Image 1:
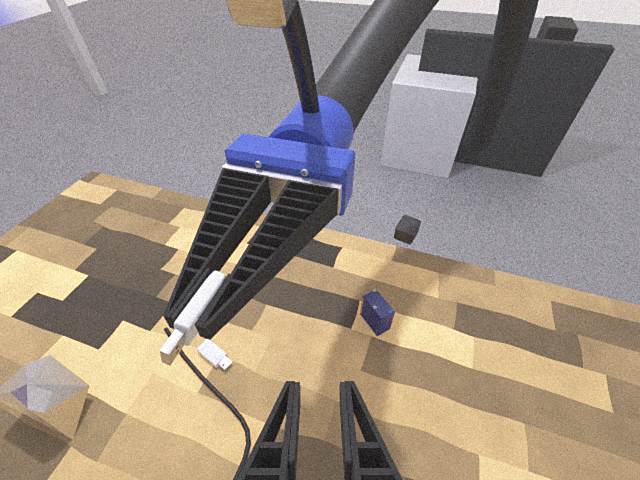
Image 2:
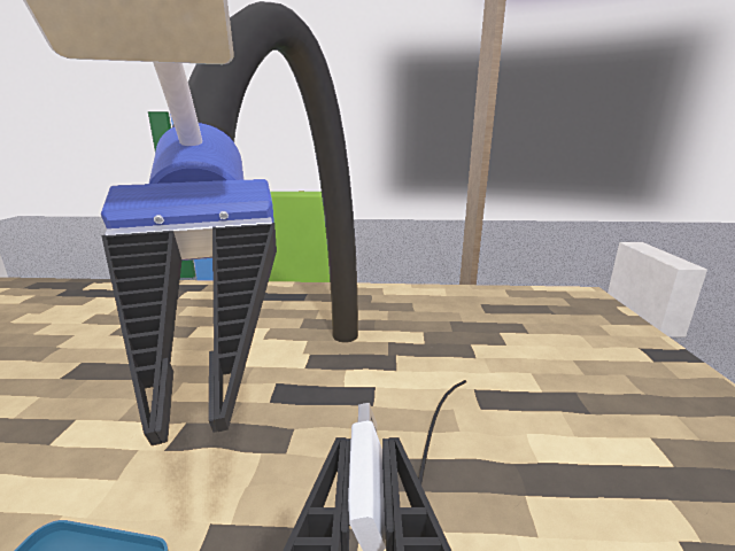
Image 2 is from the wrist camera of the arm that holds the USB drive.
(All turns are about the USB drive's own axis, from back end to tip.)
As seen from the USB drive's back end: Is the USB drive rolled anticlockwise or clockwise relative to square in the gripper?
anticlockwise

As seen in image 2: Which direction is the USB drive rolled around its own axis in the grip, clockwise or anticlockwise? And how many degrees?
anticlockwise, 16°
